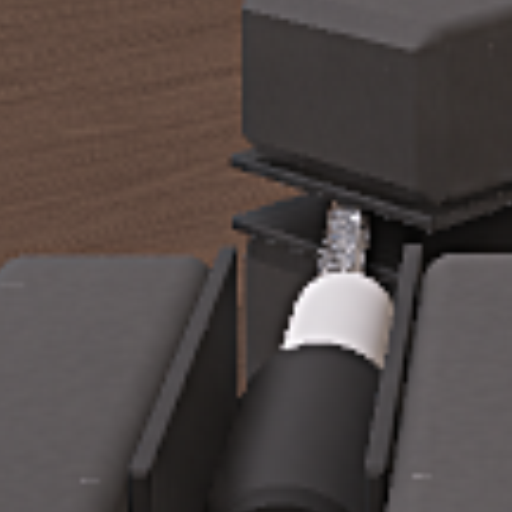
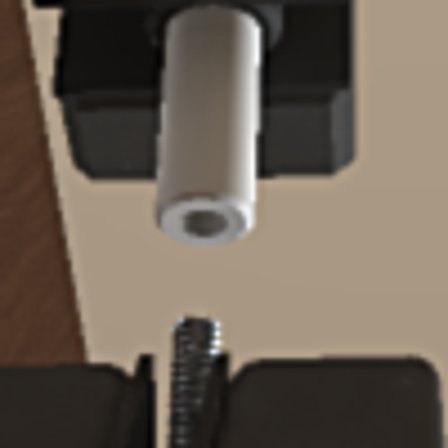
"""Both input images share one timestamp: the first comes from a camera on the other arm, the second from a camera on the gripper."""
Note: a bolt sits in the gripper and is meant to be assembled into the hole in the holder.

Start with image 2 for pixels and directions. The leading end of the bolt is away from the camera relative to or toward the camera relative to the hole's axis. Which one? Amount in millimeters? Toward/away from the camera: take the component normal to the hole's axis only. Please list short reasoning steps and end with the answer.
Image 2: leading end at (196, 325), hole at (203, 223)
Image 1: leading end at (337, 287), hole at (344, 321)
Let g be the gap along the axis, d the offset away from image 2's camera, and s the offset to the right in image 2
s ≈ -0.1 mm
In image 2 it looks 6.2 mm out along the axis: 0.86 g + 0.52 d = 6.2
In image 1 it looks -1.0 mm across the axis (right is positive): -0.94 d - 0.34 s = -1.0
Solving: g = 6.5 mm, d = 1.1 mm
Answer: away, 1.1 mm
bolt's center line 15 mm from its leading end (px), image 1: (350, 211)
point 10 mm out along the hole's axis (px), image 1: (358, 264)
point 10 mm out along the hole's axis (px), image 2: (196, 367)
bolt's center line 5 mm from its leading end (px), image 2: (192, 400)
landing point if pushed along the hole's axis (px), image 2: (201, 232)
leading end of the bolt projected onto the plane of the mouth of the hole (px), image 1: (327, 325)
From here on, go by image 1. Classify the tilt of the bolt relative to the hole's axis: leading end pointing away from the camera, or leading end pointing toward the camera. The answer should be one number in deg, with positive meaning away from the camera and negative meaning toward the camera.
0
